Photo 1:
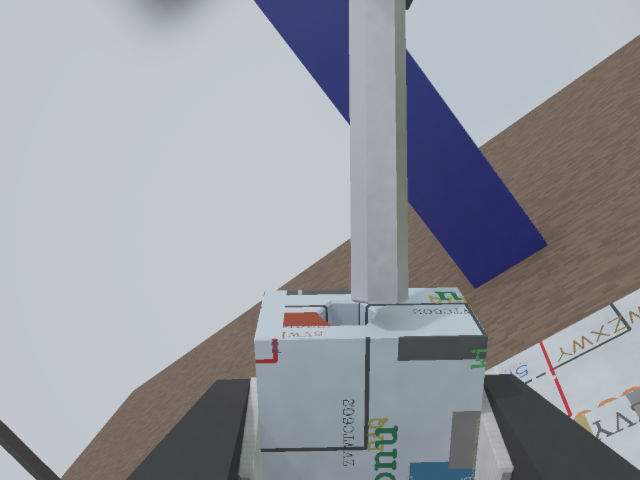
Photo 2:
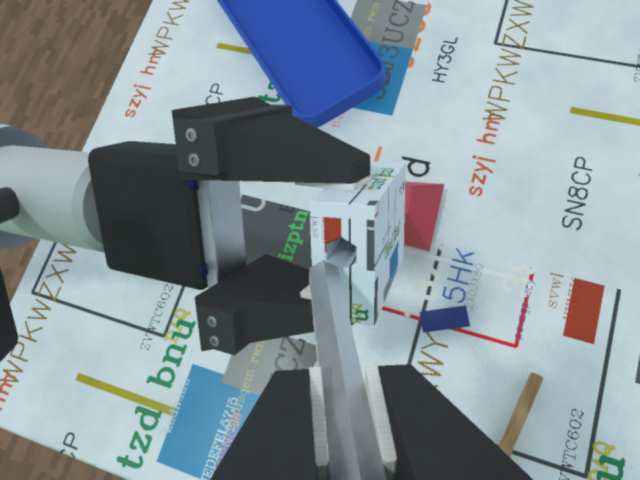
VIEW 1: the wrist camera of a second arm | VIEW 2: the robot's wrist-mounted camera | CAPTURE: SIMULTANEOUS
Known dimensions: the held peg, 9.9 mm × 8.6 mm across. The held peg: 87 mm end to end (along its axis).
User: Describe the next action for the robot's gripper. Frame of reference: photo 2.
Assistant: Swing the held peg's rear end 20° left, pivoting on its tip. Shift the held peg 4.2 mm right and 5.5 mm up in the image. Then push it straight in.
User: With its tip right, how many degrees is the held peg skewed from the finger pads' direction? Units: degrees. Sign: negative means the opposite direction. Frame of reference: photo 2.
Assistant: 0
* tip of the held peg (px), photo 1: [379, 301]
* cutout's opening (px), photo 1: [347, 312]
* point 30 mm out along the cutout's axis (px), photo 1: [347, 147]
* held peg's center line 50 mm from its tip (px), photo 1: [377, 15]
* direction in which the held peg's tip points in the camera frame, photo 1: [0.01, 1.00, -0.03]
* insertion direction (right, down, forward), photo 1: [0.01, 0.95, 0.32]
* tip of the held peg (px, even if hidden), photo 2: [323, 274]
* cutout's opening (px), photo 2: [340, 254]
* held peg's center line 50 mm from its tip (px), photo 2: [339, 370]
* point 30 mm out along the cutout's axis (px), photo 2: [310, 297]
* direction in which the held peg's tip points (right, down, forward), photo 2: [-0.06, -0.35, 0.93]
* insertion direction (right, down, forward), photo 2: [0.29, -0.34, 0.90]
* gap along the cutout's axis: 4.1 mm
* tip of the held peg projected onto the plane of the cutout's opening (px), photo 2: [327, 269]
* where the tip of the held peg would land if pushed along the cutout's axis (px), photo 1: [379, 323]
